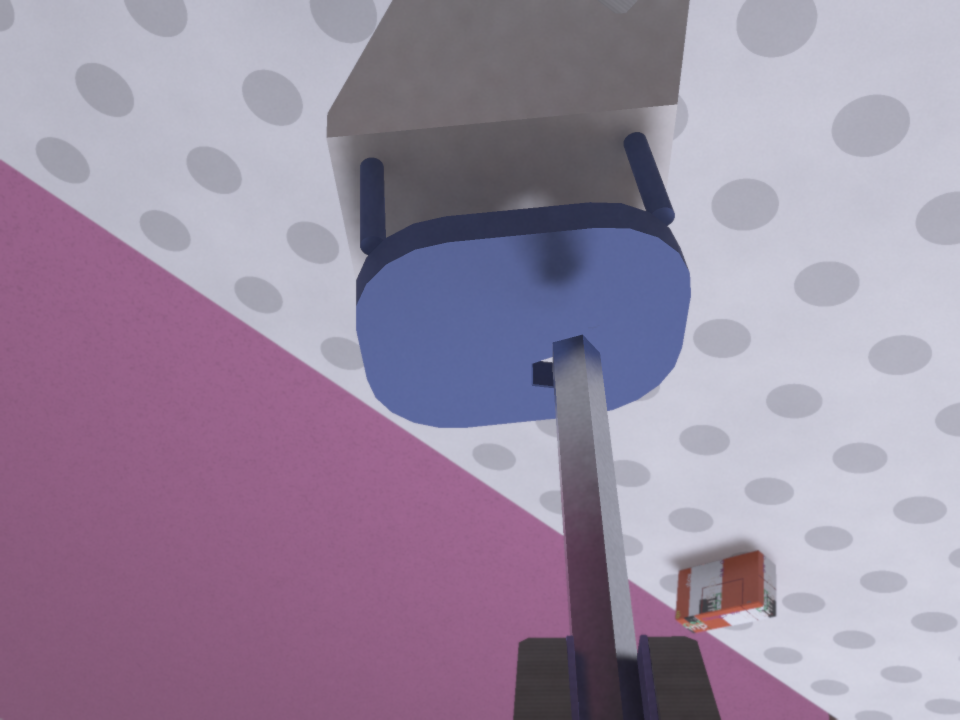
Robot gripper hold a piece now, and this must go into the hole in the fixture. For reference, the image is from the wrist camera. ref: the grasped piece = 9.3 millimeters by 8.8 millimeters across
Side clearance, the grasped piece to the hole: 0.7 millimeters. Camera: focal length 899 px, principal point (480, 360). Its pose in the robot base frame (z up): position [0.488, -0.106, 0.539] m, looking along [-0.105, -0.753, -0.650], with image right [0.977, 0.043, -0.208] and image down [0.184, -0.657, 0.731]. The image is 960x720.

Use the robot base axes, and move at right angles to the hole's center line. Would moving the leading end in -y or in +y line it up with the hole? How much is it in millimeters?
-y, 21 mm
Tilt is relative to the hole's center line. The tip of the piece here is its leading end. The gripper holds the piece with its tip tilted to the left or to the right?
The tip is tilted to the right.
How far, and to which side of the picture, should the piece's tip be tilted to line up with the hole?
5° to the left
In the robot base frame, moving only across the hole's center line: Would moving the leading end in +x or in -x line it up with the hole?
+x
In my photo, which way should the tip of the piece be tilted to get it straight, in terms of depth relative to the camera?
Toward the camera
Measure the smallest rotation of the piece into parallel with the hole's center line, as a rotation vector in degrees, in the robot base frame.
[4, 6, -1]
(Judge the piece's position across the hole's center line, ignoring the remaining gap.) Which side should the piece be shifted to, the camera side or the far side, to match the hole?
The far side, 21 mm.
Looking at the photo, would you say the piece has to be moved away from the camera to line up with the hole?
Yes
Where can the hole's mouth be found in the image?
(554, 372)
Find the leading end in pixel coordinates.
(573, 353)
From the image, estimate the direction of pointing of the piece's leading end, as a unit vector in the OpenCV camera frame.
[0.01, -0.68, 0.73]
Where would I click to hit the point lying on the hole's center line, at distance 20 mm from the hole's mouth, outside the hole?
(569, 447)
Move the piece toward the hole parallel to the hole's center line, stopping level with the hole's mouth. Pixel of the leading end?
(562, 300)
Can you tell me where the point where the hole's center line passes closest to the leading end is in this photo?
(564, 424)
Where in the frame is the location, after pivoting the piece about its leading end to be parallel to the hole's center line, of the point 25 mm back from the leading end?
(597, 462)
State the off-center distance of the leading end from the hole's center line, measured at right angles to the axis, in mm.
21 mm
